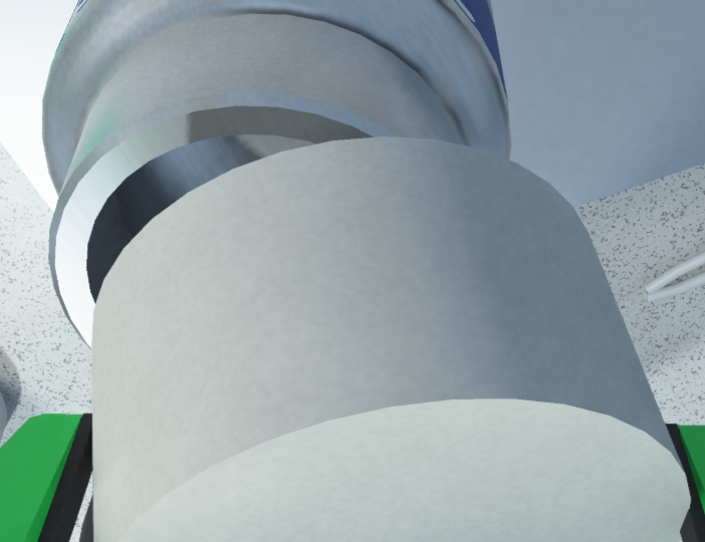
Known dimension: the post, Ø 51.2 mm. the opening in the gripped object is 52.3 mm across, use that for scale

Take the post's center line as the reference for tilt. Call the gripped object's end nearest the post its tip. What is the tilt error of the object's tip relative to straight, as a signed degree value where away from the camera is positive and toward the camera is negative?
-9°

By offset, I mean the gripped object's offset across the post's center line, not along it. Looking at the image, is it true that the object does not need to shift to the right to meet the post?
Yes

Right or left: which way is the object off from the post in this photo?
It's off to the right.

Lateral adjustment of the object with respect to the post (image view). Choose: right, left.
Left

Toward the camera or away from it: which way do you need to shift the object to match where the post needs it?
Away

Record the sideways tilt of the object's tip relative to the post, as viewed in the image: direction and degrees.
Left, 10°

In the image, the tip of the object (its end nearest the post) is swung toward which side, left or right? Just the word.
left
